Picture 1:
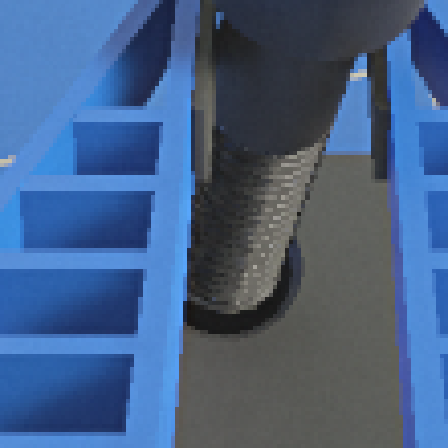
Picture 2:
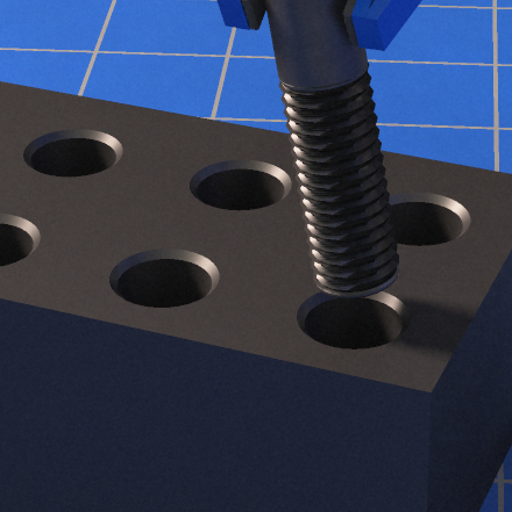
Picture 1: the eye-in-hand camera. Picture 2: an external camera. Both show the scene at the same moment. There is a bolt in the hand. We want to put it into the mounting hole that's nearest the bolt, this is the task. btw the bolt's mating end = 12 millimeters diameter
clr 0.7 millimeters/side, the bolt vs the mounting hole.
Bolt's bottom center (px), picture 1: x=222, y=257
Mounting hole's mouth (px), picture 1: x=225, y=267
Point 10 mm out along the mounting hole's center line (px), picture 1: x=222, y=221
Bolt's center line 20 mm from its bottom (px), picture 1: x=253, y=157
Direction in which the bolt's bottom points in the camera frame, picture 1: [-0.16, 0.59, 0.79]
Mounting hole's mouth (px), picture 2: x=353, y=317
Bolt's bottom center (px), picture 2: x=357, y=277
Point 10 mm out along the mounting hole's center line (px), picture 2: x=354, y=254
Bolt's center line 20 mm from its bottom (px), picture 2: x=335, y=146
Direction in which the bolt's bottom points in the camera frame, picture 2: [0.16, 0.88, 0.44]
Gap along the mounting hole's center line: 5.4 mm
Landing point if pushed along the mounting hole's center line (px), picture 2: x=357, y=311
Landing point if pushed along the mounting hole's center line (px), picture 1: x=224, y=281

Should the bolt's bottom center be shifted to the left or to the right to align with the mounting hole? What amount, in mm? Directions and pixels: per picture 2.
0.5 mm left

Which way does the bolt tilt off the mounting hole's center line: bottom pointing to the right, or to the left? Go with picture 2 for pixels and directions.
Right

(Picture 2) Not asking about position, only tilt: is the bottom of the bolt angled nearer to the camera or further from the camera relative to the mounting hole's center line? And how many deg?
3° nearer

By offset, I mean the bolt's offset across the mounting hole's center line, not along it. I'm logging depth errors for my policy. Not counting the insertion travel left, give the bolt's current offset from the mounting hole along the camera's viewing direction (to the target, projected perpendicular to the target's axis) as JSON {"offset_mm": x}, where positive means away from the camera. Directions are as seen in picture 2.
{"offset_mm": 1.4}

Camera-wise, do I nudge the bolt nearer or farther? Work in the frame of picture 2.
nearer

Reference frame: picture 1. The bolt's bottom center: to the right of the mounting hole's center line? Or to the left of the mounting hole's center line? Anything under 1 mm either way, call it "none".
none

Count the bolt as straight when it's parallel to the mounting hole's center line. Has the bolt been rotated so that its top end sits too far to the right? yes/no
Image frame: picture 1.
yes
